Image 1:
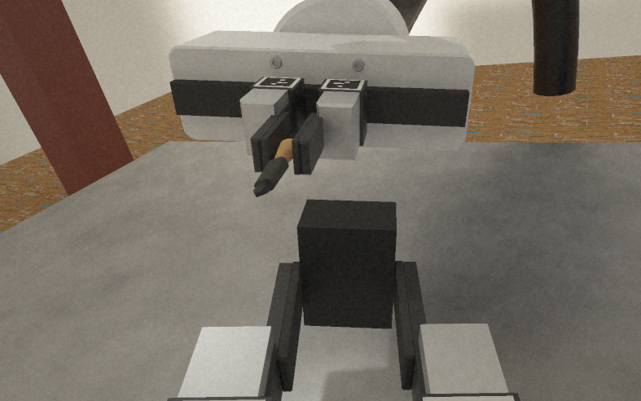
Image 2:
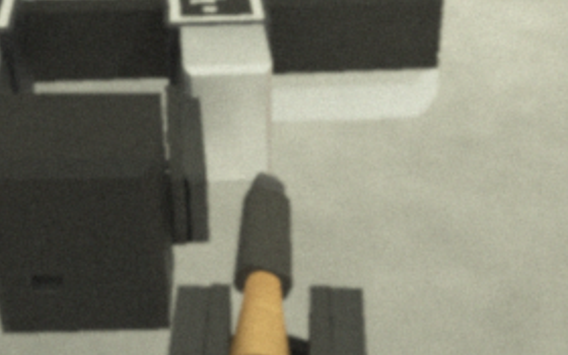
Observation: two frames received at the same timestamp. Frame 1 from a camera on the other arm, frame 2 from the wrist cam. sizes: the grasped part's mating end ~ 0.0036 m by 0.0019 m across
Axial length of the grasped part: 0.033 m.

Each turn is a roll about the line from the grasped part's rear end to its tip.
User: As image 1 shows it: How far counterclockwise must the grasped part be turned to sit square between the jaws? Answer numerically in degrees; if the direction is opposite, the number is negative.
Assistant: -23
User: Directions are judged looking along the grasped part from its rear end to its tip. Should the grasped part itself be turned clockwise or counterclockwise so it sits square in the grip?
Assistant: Counterclockwise
